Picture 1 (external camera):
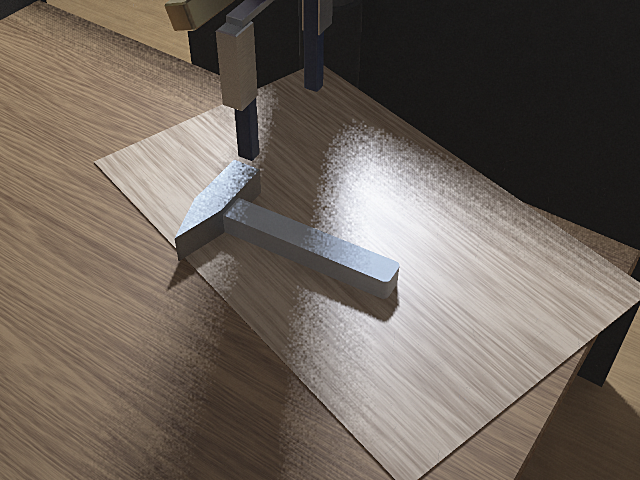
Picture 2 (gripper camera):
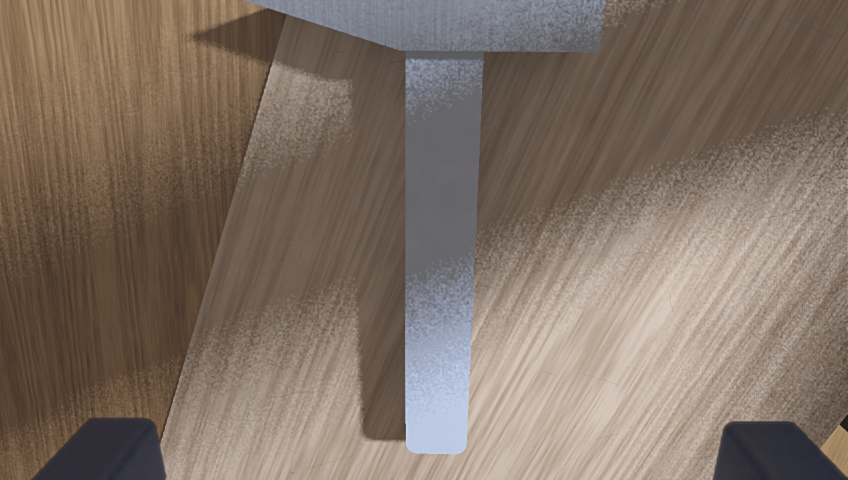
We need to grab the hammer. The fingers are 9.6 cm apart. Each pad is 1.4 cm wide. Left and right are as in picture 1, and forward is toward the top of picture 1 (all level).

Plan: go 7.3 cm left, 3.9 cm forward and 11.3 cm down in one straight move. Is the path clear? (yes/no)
yes
